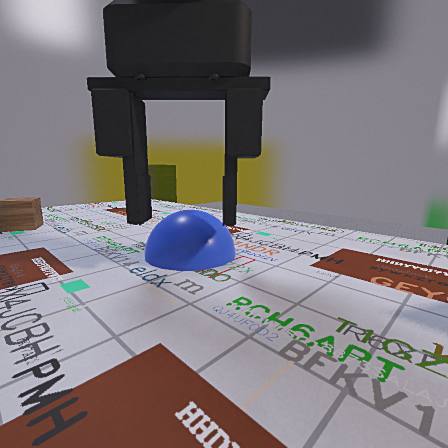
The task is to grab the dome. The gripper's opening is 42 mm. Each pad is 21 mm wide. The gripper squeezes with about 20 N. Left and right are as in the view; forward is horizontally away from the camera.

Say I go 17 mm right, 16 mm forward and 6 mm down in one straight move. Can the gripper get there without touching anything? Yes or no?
No
